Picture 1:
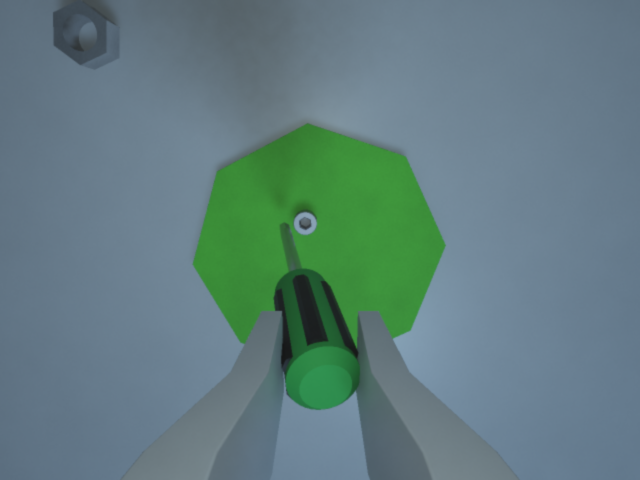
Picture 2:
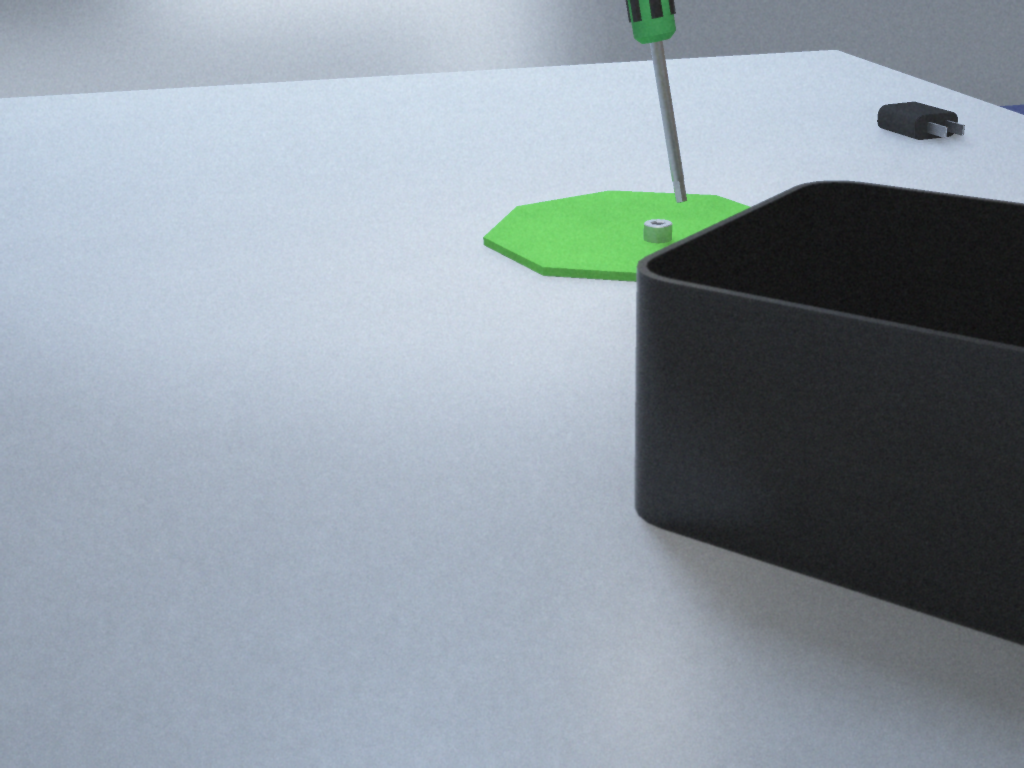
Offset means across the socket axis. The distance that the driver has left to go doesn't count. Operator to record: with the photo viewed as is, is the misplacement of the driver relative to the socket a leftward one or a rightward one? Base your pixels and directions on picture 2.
Rightward
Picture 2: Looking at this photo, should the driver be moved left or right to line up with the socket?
It should be moved left.
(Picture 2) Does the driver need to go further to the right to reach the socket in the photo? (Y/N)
N
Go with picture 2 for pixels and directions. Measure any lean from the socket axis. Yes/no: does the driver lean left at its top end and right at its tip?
yes
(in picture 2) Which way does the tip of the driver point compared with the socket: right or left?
Right
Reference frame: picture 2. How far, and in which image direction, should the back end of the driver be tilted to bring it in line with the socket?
10° to the right
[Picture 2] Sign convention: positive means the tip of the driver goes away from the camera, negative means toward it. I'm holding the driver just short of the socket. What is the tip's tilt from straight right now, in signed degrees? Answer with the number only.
-5
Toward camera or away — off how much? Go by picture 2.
1.4 mm away from the camera.
